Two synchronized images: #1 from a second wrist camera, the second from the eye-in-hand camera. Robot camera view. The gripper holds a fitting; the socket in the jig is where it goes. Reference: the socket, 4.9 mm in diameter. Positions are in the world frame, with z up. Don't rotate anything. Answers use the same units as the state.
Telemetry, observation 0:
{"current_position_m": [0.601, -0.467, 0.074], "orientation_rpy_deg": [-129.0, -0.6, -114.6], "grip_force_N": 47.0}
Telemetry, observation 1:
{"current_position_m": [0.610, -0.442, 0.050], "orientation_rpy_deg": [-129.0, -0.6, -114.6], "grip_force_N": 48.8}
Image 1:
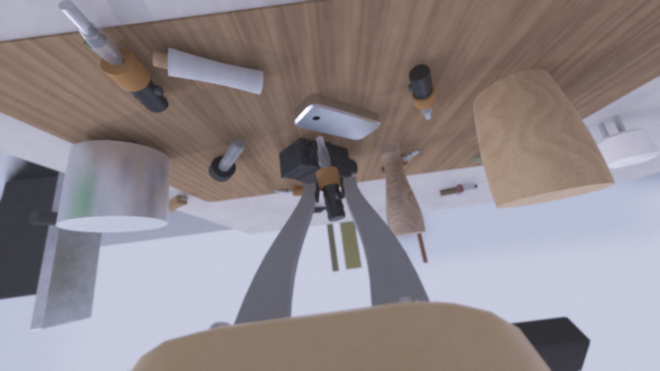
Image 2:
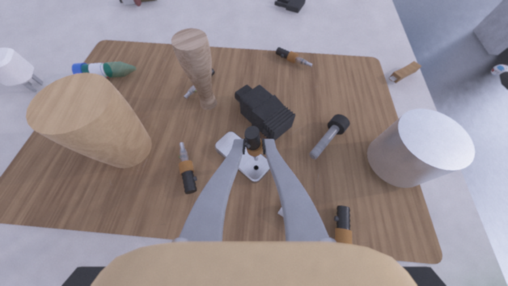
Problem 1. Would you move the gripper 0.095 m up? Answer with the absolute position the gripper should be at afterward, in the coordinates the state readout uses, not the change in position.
[0.610, -0.442, 0.145]
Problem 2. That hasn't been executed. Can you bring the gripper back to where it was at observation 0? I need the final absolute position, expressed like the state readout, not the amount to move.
[0.601, -0.467, 0.074]
